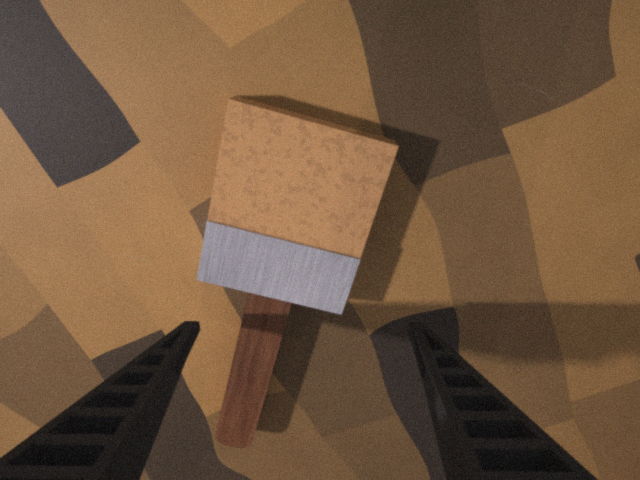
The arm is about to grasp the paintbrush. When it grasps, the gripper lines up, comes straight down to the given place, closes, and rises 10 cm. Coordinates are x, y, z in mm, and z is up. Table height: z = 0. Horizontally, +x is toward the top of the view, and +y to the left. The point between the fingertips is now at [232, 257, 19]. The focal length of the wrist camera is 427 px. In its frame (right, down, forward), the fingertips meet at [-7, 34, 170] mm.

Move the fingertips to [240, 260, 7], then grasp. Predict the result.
It's held firmly, and lifts cleanly.
